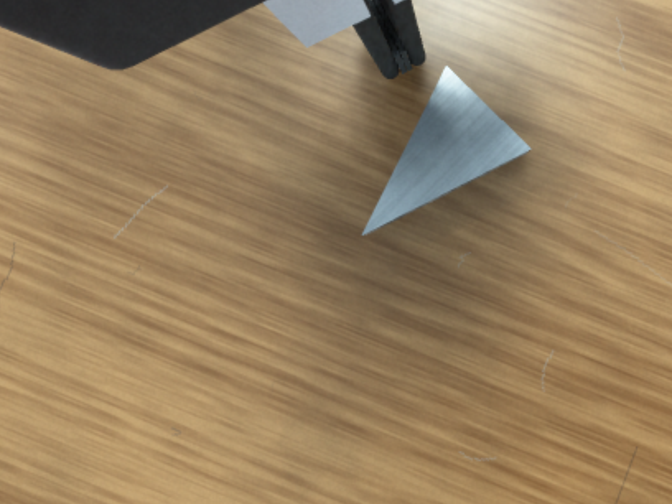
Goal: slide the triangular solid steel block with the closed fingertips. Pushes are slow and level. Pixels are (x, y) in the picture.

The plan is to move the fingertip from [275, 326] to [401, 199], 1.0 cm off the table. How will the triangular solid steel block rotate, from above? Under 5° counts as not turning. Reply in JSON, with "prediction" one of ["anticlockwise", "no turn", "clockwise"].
{"prediction": "no turn"}
